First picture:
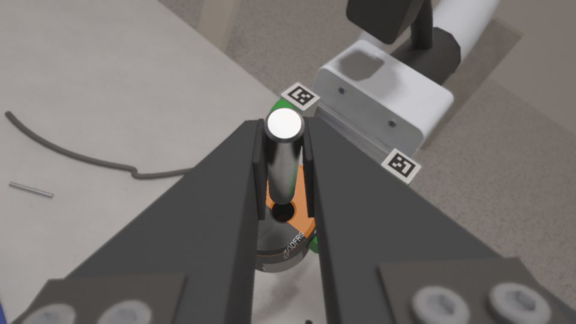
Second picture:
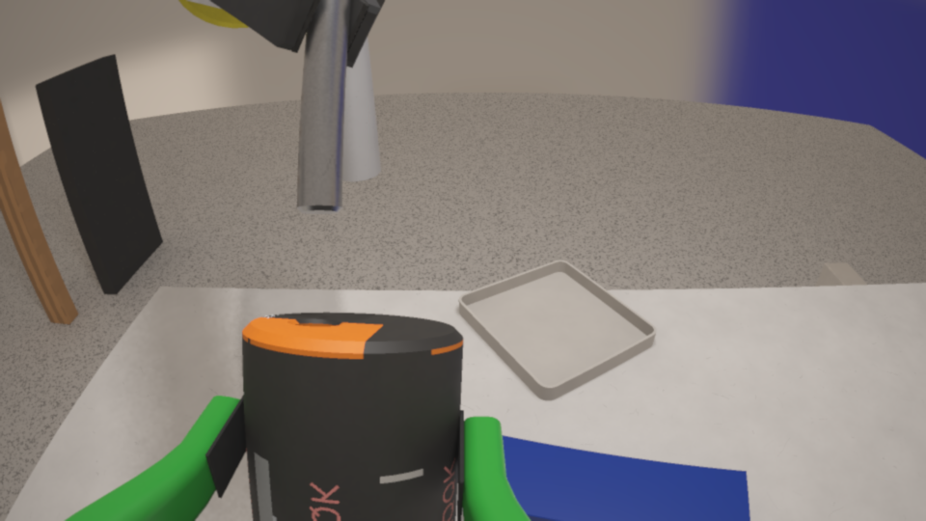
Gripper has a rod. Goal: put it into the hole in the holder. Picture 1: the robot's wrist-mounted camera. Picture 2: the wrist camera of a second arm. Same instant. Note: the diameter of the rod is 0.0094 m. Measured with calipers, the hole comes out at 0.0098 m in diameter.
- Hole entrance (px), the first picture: (282, 210)
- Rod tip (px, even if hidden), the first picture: (281, 192)
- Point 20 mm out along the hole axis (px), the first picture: (281, 195)
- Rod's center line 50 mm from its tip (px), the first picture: (283, 135)
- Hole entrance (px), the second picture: (315, 322)
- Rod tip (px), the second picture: (319, 212)
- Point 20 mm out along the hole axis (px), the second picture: (318, 224)
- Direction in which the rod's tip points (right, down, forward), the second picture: [0.01, 1.00, -0.01]
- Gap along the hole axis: 22.4 mm
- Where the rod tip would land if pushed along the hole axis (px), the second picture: (315, 322)
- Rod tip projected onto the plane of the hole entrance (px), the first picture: (282, 210)
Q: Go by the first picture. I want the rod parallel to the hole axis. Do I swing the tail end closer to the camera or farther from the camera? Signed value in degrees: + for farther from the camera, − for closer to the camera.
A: 3
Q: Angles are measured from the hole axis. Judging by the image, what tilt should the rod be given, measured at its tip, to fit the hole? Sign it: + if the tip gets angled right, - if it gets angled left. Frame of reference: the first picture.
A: 2°
